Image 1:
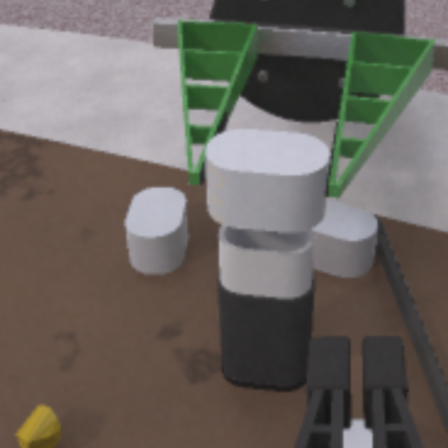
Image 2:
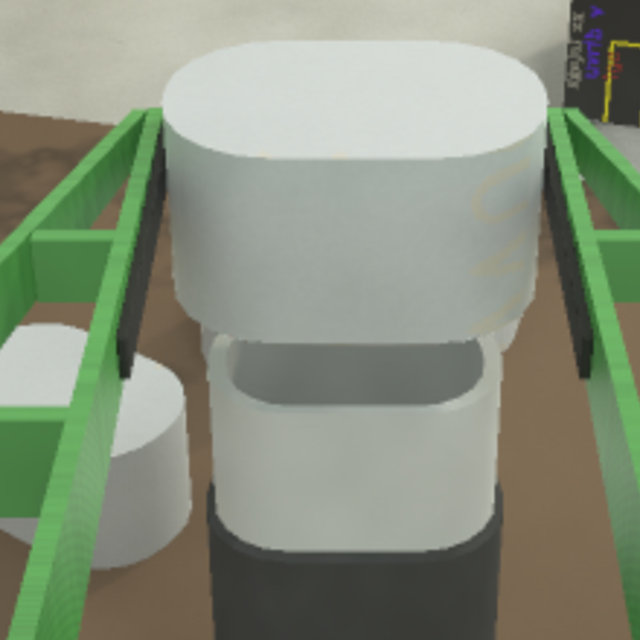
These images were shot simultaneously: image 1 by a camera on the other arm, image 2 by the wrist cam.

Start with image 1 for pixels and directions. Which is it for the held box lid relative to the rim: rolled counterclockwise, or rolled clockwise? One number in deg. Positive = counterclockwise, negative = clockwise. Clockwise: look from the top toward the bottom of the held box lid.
0.0
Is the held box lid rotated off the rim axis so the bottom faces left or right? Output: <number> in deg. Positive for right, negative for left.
0.0
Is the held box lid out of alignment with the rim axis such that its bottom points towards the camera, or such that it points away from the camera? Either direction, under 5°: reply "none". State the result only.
none
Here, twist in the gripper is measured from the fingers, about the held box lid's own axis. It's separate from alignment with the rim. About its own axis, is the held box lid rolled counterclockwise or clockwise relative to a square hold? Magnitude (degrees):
0.0°
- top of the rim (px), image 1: (266, 234)
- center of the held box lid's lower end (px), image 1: (266, 207)
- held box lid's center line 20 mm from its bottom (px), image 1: (267, 152)
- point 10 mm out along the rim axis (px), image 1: (266, 208)
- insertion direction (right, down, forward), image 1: [-0.05, 0.76, 0.65]
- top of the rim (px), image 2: (354, 358)
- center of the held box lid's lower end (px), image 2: (354, 275)
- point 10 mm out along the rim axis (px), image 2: (354, 277)
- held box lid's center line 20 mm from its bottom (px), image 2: (354, 99)
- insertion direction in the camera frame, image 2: [0.00, 0.86, 0.50]
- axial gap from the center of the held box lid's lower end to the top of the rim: 10 mm
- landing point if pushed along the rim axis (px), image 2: (354, 358)
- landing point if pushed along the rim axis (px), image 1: (266, 234)
